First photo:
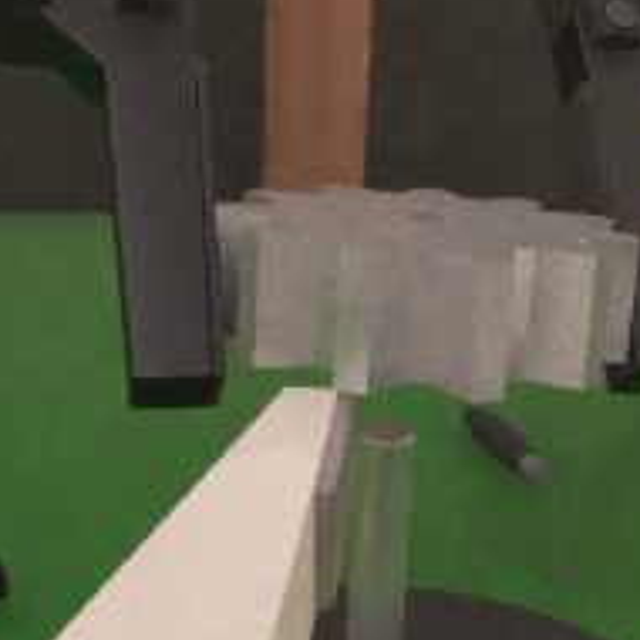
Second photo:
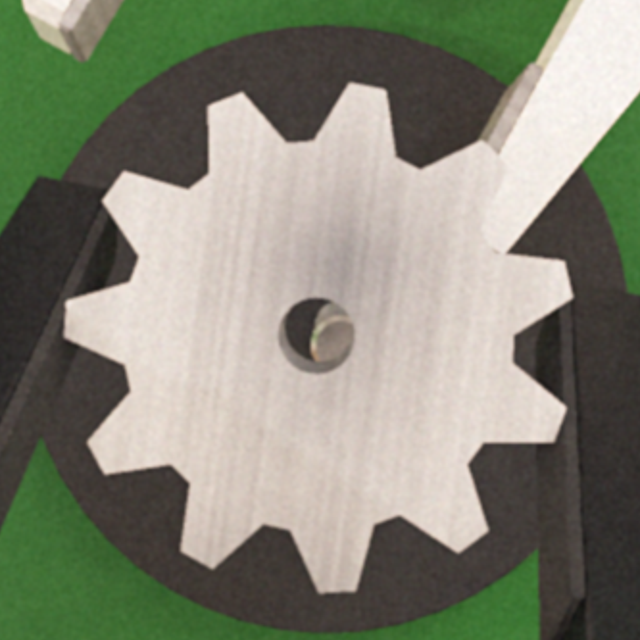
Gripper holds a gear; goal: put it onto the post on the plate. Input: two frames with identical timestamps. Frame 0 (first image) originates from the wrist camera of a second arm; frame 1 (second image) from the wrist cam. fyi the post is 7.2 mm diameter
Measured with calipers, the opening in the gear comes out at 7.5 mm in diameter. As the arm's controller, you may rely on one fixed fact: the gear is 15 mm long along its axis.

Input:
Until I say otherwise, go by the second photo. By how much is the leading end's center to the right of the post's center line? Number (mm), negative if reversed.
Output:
-2.5
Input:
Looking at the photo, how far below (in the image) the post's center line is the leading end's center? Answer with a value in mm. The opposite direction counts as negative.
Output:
-3.0
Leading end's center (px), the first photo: [421, 336]
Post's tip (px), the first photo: [386, 432]
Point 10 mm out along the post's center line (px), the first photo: [390, 355]
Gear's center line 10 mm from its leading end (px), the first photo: [427, 255]
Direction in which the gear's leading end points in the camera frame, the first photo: [-0.08, 0.96, 0.25]
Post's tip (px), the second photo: [340, 345]
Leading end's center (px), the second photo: [318, 327]
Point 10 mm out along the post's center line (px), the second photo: [341, 352]
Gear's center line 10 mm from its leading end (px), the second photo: [317, 332]
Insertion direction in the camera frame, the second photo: [0.06, 0.02, 1.00]
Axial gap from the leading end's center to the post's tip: 13.1 mm
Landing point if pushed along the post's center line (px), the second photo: [320, 320]
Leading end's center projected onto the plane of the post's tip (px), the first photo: [414, 438]
